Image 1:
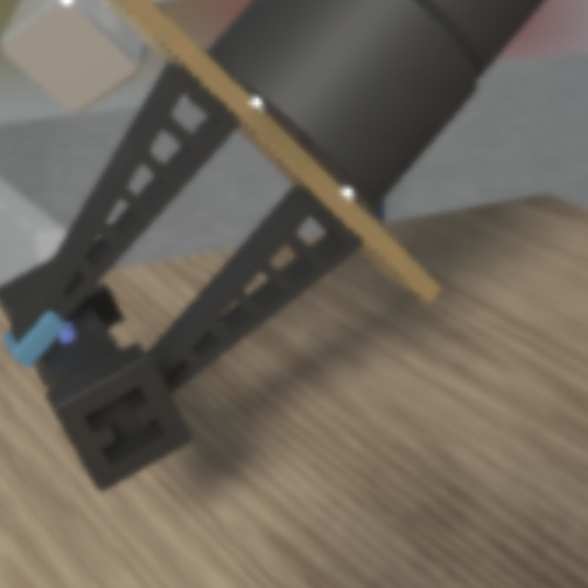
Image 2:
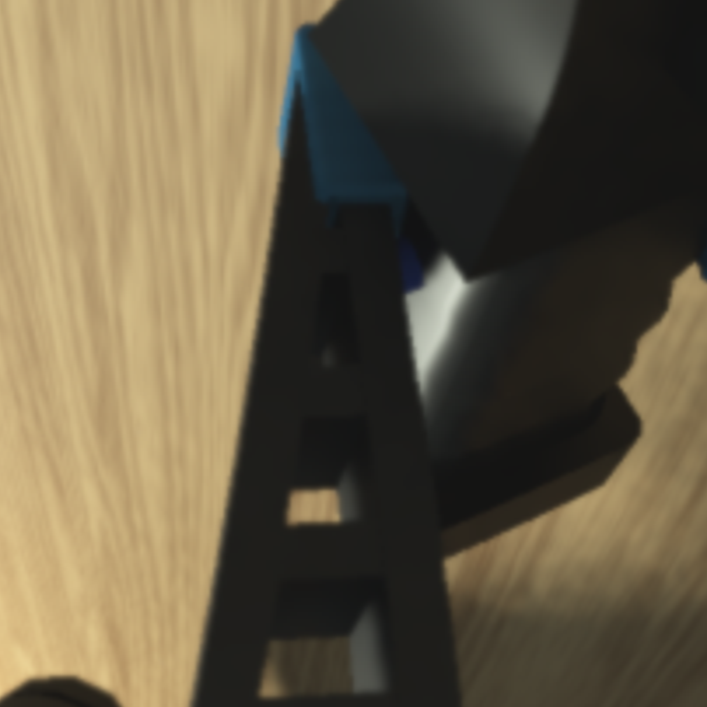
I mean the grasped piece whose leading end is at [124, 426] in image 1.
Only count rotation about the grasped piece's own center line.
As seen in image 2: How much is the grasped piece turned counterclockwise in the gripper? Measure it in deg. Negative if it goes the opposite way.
+21
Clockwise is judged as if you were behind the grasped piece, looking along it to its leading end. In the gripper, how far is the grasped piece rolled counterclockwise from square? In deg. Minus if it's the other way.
+21
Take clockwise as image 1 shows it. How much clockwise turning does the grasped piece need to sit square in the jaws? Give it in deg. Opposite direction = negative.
-21
